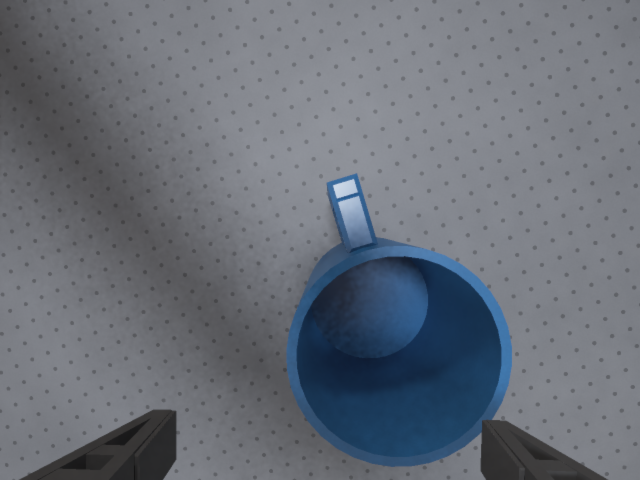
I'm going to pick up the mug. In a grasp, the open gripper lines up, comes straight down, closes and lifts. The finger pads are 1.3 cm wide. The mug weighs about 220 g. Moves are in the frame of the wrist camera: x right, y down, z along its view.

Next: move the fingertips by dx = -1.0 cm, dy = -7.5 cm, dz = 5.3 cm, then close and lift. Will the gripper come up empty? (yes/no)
yes

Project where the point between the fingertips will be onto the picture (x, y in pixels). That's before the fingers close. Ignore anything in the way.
(298, 174)

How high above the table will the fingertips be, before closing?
7.4 cm

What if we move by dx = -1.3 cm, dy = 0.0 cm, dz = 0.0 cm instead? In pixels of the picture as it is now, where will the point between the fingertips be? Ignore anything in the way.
(274, 439)

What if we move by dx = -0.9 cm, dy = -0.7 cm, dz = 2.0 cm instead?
(294, 380)
